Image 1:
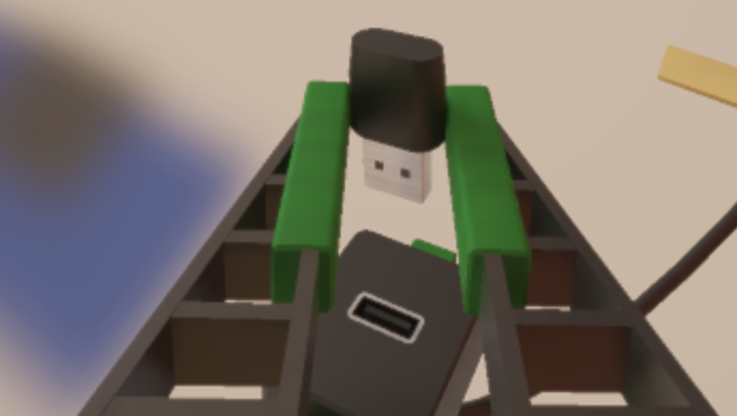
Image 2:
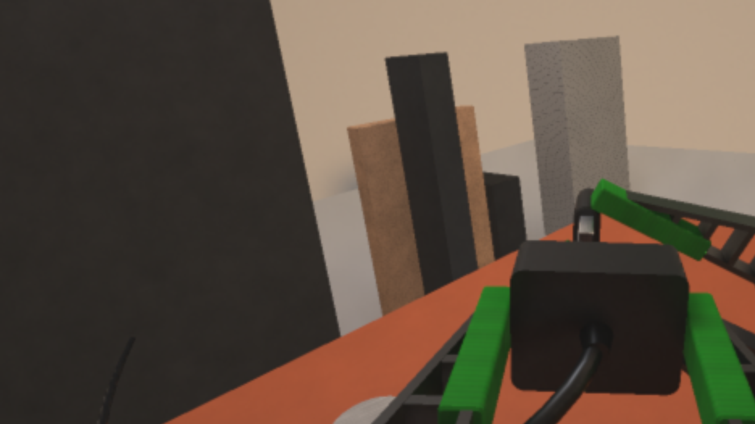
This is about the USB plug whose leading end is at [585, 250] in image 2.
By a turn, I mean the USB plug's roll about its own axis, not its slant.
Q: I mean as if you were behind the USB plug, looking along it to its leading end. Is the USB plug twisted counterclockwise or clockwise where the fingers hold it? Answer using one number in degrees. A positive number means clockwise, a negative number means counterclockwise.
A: 26
